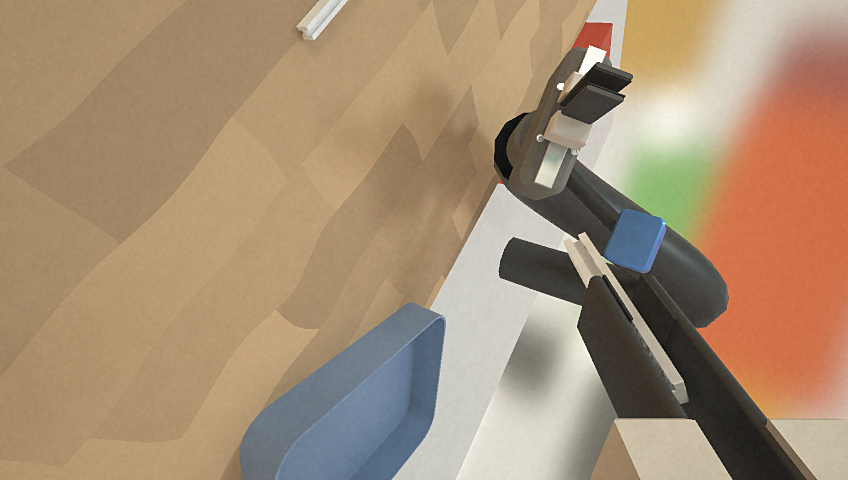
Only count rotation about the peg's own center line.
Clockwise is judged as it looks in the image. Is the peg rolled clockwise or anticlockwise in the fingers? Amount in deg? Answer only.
27° anticlockwise
